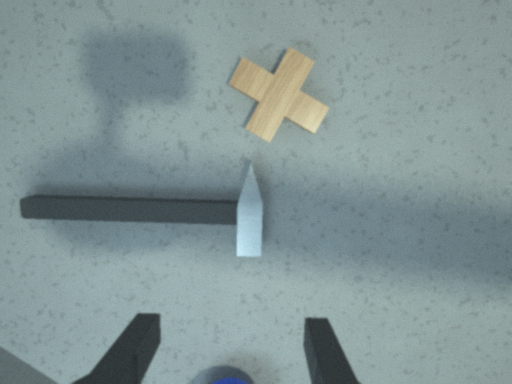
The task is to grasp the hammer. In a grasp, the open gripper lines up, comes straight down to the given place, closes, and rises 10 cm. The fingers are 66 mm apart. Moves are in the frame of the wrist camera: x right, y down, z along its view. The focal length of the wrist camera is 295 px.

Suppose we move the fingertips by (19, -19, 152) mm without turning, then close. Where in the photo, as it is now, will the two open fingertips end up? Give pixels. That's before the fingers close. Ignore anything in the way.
(230, 236) and (297, 238)

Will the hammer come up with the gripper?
Yes.

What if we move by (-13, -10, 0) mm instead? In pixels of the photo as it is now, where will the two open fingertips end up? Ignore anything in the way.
(132, 306) and (275, 310)

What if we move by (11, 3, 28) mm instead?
(196, 309) and (314, 312)
